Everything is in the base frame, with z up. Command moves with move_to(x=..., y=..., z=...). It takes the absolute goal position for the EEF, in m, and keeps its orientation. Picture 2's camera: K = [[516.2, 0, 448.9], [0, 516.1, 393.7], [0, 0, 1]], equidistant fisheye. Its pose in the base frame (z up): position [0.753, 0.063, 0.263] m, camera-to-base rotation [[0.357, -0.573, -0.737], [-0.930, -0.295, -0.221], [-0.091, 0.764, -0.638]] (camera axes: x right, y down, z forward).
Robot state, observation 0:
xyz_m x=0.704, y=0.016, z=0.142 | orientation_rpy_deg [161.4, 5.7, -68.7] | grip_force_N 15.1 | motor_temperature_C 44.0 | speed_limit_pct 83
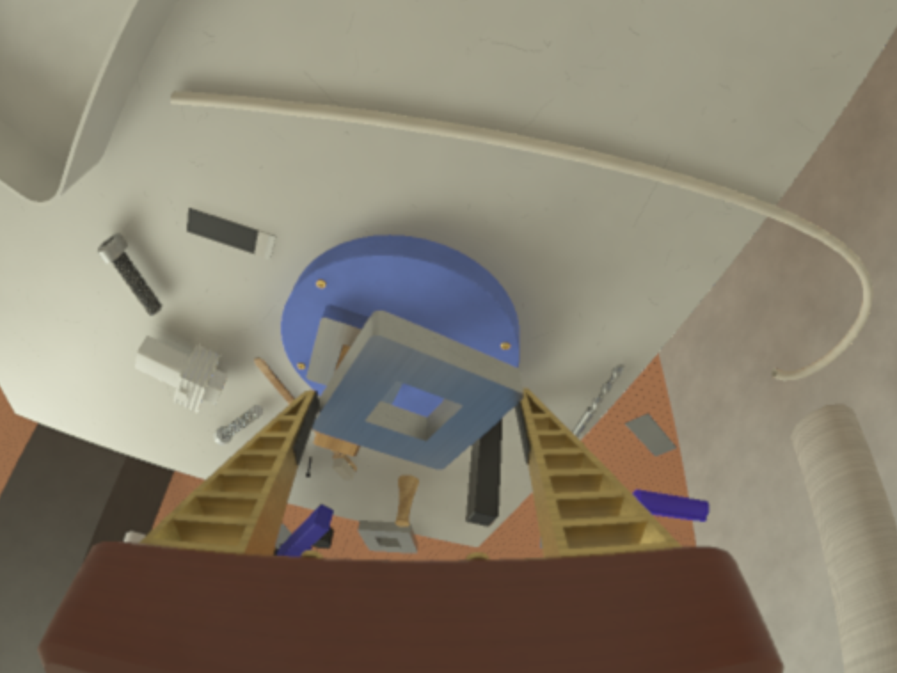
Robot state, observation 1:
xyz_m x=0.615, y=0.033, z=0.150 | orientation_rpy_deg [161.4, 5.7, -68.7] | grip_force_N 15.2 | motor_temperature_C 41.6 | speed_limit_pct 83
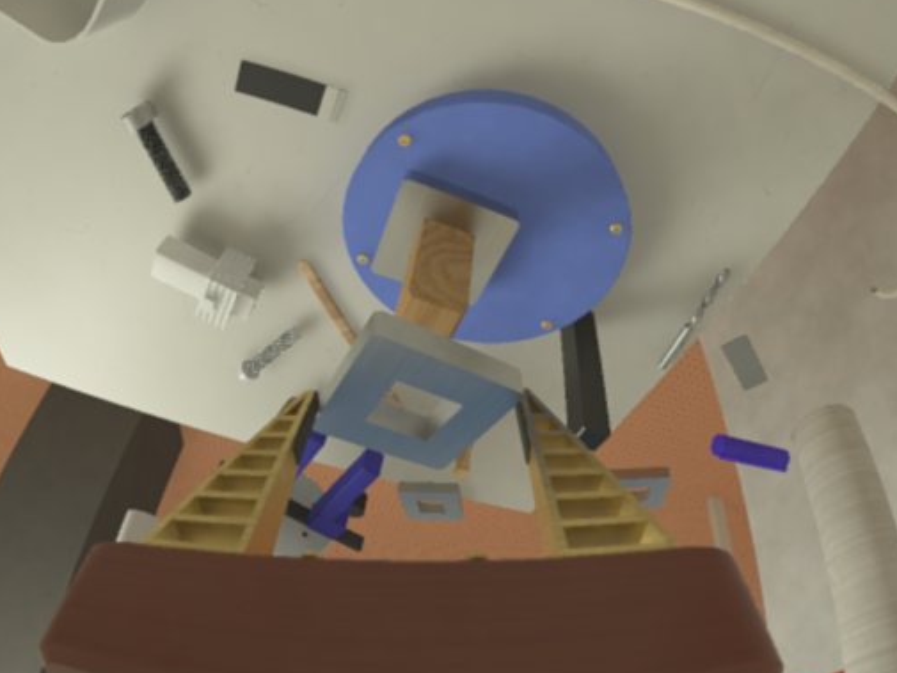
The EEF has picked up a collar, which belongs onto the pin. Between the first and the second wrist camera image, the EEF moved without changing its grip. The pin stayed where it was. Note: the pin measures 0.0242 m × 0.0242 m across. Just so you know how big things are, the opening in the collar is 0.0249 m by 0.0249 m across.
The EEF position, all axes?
x=0.615, y=0.033, z=0.150
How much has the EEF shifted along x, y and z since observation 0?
x=-0.089, y=0.017, z=0.008
